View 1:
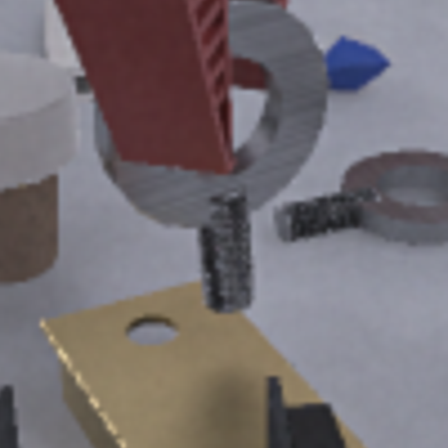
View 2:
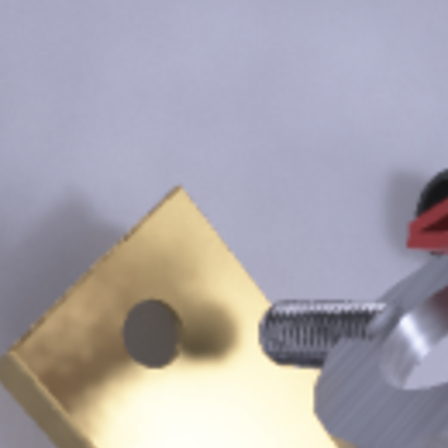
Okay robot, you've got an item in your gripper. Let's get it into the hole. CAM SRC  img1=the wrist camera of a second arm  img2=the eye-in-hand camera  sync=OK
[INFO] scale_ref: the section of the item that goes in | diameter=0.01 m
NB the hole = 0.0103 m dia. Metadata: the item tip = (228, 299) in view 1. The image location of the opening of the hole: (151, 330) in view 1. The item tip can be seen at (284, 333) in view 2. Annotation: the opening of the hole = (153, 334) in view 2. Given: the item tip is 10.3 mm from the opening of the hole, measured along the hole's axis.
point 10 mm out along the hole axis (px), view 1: (149, 287)
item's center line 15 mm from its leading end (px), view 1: (223, 234)
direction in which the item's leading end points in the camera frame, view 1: [0.04, 0.74, 0.67]
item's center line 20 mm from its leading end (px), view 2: (369, 337)
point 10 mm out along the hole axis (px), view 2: (189, 327)
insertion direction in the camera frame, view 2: [-0.60, 0.01, 0.80]
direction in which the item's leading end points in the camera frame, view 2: [-0.58, -0.10, 0.81]
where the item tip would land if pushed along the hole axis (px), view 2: (245, 338)
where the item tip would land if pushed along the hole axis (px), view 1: (229, 343)
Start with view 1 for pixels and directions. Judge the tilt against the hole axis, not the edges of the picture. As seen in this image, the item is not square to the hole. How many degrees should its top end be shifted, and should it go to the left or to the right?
3 degrees, to the right
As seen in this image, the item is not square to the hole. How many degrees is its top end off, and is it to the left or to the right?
3 degrees, to the left
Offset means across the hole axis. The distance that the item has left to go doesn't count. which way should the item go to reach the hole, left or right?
left
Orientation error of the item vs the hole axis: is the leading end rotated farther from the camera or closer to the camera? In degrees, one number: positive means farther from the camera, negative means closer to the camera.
+6
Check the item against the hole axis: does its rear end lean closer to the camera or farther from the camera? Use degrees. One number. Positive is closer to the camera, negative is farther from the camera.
+6
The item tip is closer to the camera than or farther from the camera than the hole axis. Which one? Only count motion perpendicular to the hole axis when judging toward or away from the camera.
closer
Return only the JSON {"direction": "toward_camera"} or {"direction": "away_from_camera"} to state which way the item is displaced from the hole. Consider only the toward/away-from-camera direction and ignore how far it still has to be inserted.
{"direction": "toward_camera"}
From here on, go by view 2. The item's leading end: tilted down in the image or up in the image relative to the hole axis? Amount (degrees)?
6° up
